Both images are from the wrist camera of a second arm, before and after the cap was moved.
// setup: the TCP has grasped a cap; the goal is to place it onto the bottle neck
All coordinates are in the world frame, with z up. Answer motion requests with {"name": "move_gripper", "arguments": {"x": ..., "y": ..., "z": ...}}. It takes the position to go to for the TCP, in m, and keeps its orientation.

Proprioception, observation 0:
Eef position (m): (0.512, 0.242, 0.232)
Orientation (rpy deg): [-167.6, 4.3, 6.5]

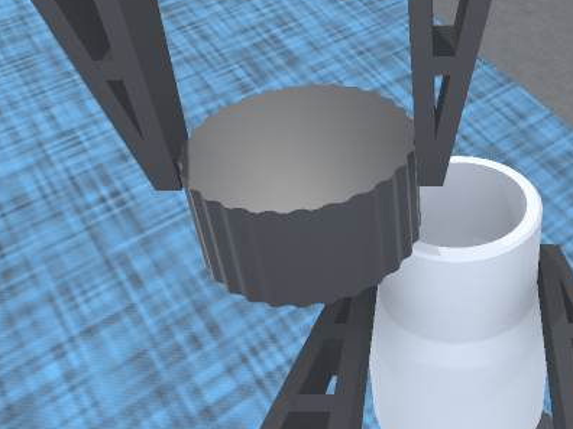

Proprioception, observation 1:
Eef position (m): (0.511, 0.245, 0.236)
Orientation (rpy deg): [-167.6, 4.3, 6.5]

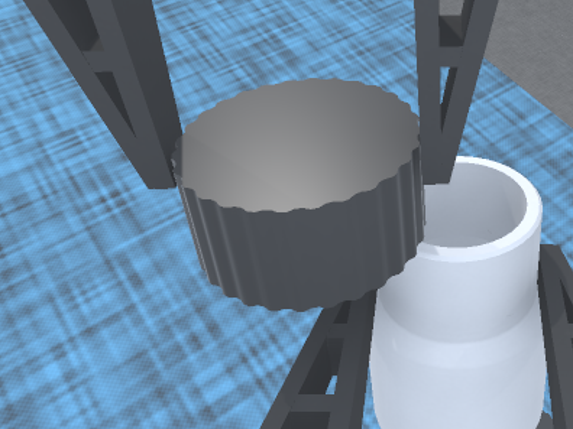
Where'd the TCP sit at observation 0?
(0.512, 0.242, 0.232)

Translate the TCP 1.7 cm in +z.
{"name": "move_gripper", "arguments": {"x": 0.511, "y": 0.245, "z": 0.253}}
